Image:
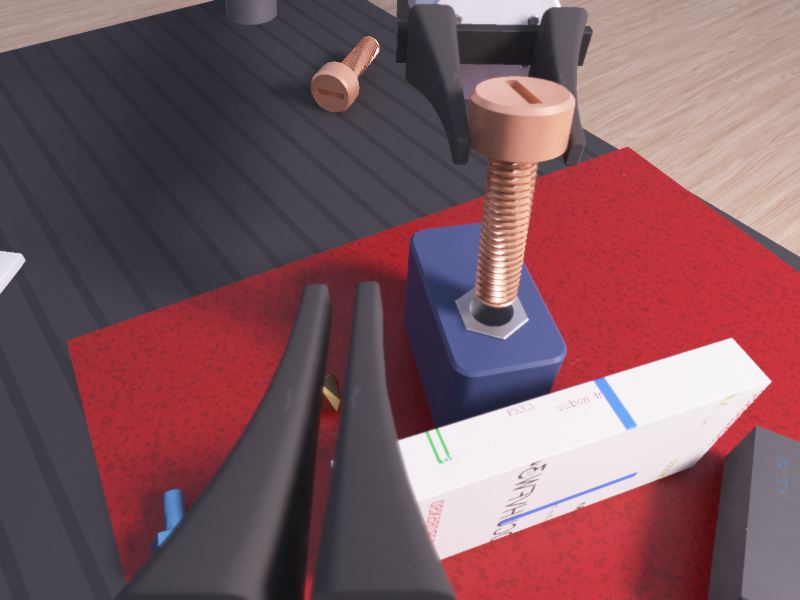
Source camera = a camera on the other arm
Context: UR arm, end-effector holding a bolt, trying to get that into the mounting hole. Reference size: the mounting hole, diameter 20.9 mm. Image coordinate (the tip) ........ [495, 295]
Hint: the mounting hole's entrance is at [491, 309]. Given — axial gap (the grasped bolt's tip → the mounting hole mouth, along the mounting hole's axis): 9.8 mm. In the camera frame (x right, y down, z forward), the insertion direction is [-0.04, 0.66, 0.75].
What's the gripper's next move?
Tilt the bolt's tail end 5° to the right and 10° toward the viewer, pivoting on its tip. Then guide it straight in.
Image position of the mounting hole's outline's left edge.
[470, 304]
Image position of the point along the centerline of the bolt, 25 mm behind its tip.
[501, 249]
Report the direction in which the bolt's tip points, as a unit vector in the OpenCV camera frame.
[-0.01, 0.79, 0.61]
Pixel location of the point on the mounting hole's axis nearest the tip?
[495, 295]
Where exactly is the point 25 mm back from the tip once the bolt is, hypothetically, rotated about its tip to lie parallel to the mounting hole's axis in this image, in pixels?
[504, 256]
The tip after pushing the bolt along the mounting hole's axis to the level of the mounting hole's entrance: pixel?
[492, 309]
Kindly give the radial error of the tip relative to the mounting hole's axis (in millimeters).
0.3
